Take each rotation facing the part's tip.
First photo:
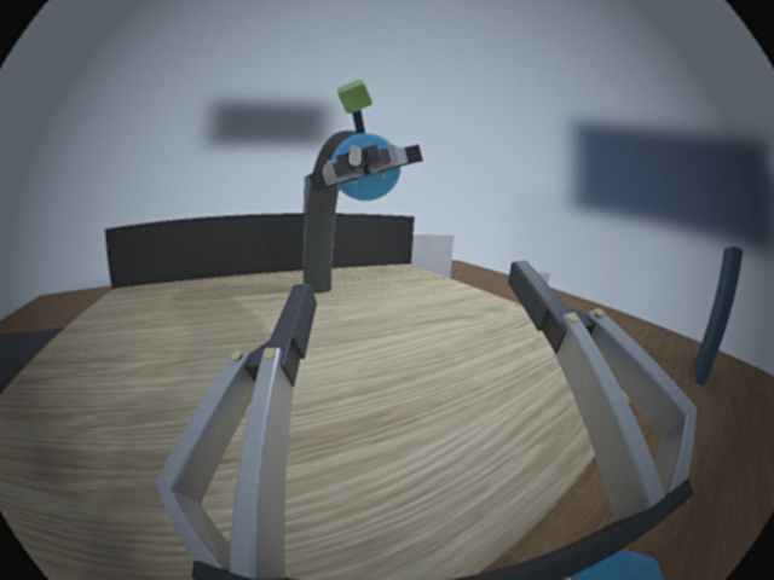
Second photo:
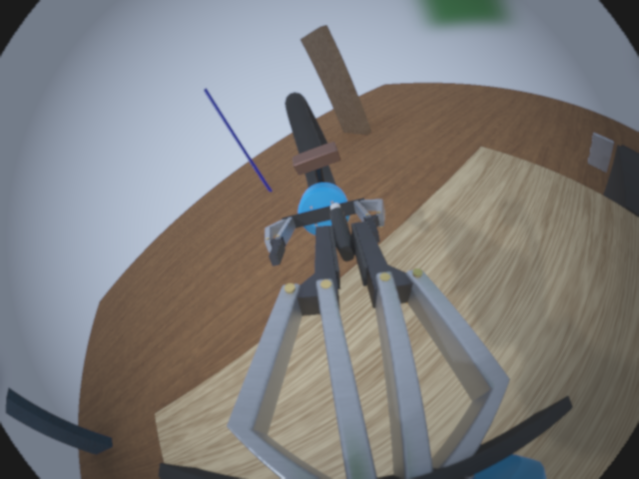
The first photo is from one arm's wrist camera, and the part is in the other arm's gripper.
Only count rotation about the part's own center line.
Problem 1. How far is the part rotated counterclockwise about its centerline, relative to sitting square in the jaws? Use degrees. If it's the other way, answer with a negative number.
-18
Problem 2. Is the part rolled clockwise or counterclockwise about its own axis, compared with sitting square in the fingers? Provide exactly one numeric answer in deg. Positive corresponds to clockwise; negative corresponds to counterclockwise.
18
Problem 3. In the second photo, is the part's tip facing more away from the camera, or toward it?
away
